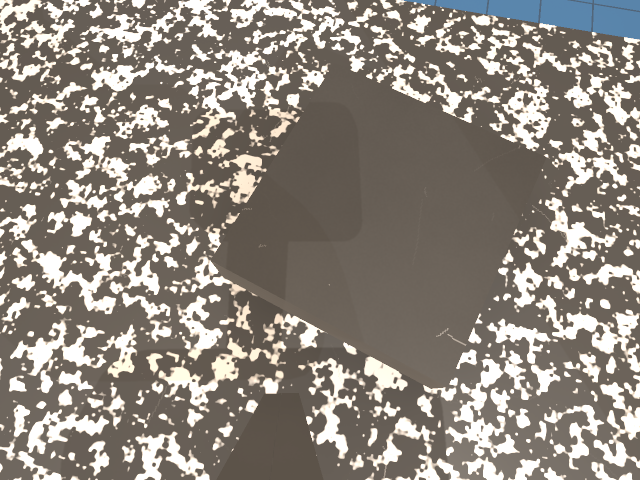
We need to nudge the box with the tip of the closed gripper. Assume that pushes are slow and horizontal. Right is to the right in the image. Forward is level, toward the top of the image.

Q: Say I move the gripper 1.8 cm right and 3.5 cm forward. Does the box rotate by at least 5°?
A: No

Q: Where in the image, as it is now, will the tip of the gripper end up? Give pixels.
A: [344, 281]

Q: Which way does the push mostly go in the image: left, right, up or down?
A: up

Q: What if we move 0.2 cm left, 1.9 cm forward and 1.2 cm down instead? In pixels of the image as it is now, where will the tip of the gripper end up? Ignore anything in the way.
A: [280, 338]

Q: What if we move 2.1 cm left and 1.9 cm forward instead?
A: [211, 335]
